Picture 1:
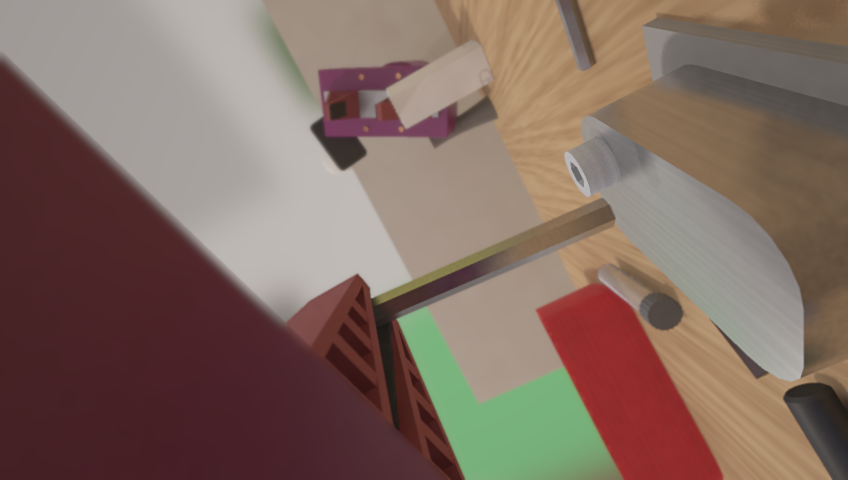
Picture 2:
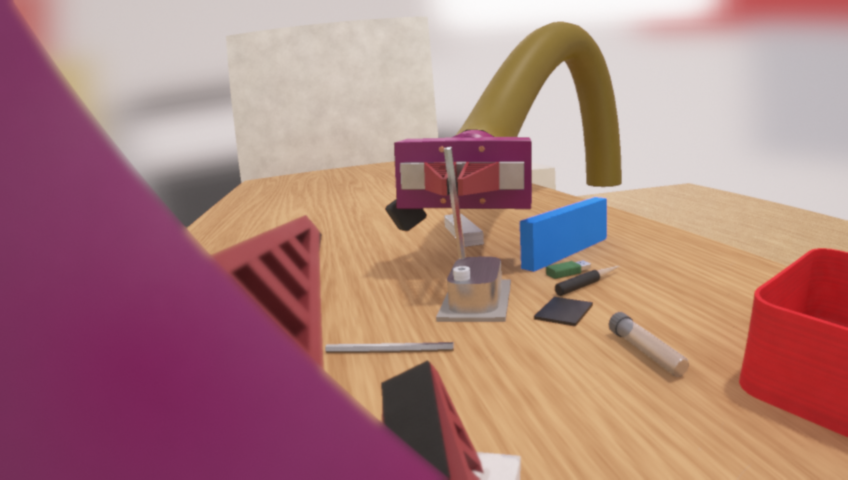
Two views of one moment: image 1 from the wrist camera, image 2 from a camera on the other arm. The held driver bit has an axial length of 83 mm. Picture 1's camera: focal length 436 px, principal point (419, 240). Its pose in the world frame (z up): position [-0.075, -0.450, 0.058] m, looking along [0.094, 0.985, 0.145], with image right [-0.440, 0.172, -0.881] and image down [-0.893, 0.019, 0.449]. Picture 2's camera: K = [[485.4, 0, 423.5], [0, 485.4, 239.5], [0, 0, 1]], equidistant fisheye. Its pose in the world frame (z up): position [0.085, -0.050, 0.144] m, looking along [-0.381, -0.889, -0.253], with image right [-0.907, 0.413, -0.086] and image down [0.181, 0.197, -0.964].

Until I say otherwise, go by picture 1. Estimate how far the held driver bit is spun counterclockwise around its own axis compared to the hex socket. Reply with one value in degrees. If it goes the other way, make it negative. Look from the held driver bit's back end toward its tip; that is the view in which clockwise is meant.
+1.6

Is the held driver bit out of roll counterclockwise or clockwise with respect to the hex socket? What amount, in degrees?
Counterclockwise, 1.6 degrees

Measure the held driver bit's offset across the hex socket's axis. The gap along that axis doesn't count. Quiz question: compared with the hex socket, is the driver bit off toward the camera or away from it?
Toward it

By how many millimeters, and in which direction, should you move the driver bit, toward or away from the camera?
17.5 mm away from the camera

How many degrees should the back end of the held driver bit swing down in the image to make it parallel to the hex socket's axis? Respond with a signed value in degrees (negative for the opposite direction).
+2.8

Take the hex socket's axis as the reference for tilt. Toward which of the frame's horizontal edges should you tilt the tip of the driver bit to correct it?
Toward the top edge

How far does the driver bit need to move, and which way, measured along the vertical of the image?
9.9 mm toward the top

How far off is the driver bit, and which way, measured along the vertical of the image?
9.9 mm toward the bottom
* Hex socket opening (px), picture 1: (577, 174)
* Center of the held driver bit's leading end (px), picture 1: (609, 211)
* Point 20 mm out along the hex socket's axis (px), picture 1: (499, 213)
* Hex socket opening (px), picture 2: (461, 269)
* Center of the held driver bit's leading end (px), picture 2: (462, 258)
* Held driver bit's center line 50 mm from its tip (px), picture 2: (453, 193)
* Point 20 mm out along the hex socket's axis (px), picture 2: (459, 242)
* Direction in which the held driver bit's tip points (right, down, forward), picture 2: [0.14, 0.96, 0.24]
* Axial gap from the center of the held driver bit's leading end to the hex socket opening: 1.9 mm
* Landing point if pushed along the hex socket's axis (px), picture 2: (462, 260)
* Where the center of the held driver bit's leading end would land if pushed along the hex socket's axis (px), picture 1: (619, 206)
